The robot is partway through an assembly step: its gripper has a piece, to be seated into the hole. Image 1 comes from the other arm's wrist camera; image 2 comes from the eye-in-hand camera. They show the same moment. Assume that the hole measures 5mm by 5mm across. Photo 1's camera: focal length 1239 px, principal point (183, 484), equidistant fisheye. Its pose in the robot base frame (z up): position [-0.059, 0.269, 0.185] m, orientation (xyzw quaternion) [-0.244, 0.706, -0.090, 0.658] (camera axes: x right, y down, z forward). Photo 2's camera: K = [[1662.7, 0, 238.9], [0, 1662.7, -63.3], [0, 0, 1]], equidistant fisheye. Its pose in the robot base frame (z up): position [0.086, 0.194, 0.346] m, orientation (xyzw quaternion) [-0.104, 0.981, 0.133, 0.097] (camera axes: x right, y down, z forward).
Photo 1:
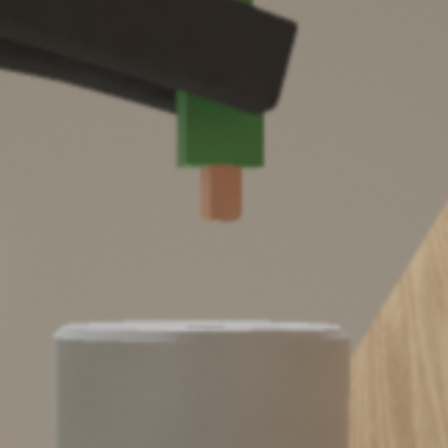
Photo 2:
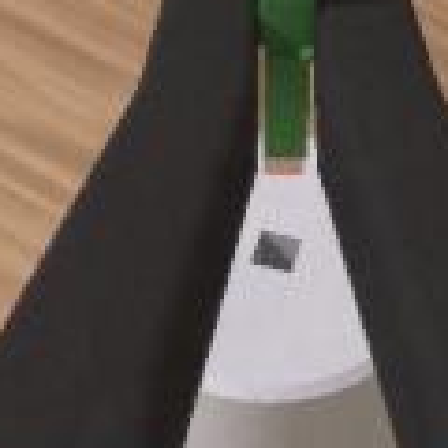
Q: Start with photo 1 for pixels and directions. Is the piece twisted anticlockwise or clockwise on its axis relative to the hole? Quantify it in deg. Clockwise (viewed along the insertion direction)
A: Anticlockwise, 16 deg
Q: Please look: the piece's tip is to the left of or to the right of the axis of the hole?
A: Right
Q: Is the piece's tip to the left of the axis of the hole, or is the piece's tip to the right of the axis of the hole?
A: Right
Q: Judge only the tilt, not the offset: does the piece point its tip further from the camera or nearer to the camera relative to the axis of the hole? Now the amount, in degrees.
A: 0 deg
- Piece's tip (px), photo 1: (220, 221)
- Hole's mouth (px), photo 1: (205, 325)
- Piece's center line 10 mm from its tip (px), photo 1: (220, 146)
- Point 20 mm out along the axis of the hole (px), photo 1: (205, 175)
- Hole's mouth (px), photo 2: (276, 251)
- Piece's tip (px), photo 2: (283, 162)
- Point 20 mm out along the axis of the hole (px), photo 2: (278, 140)
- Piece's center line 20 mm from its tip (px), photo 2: (286, 38)
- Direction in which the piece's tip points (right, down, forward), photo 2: [0.01, 0.74, 0.67]
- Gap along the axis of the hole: 13.9 mm
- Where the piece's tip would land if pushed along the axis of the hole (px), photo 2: (282, 238)
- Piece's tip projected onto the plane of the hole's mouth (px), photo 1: (220, 325)
